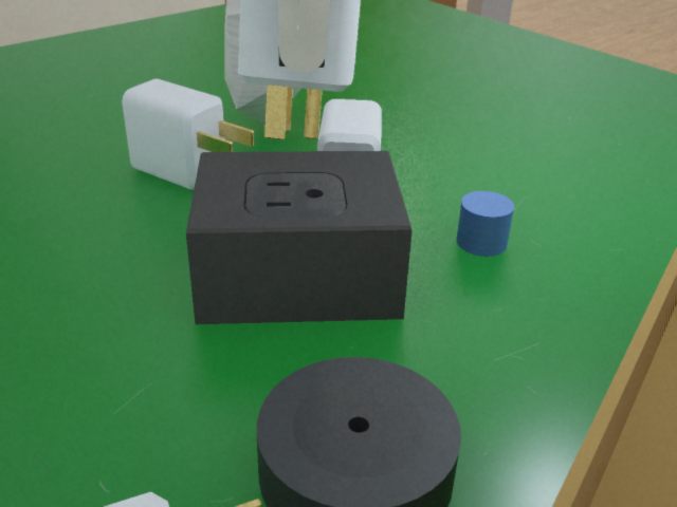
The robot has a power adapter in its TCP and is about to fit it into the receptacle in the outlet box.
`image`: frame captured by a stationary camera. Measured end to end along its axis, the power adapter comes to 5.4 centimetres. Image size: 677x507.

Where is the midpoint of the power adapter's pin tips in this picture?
(293, 135)

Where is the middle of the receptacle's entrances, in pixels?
(295, 193)

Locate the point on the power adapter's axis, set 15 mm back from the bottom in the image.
(296, 89)

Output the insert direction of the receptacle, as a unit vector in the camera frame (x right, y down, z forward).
[-0.03, 0.83, 0.55]

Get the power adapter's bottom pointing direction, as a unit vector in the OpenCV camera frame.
[-0.09, 0.93, 0.37]

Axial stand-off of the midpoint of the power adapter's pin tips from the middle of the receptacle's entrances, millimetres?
9.3 mm

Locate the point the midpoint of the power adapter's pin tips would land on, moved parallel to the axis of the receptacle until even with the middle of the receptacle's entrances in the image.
(293, 161)

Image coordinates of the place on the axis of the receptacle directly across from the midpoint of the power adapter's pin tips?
(295, 166)

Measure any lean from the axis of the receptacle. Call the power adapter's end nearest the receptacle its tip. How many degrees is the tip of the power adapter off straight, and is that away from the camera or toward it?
11°, toward the camera

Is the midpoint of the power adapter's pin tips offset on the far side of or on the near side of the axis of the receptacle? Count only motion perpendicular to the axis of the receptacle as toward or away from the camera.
far side

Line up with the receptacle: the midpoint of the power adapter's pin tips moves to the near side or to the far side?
near side

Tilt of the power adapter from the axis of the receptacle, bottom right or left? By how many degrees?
left, 4°

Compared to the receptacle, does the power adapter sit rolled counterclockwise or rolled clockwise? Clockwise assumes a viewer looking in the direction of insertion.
clockwise
